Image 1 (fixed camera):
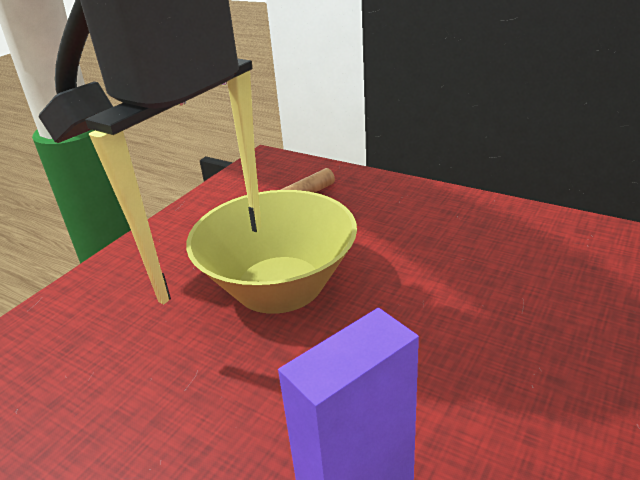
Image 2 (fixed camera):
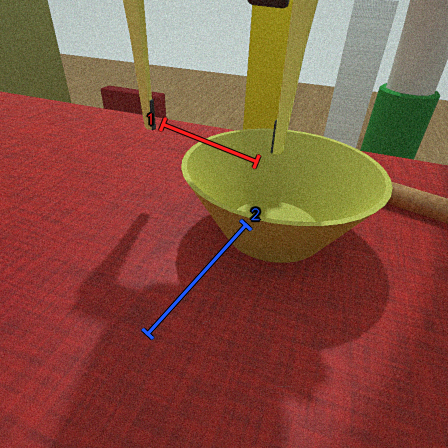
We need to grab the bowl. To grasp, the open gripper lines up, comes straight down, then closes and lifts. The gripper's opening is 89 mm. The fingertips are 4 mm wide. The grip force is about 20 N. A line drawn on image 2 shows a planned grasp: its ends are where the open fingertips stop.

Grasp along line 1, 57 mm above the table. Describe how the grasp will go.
The fingers miss it, and close on air.

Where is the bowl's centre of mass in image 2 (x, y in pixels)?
(277, 203)
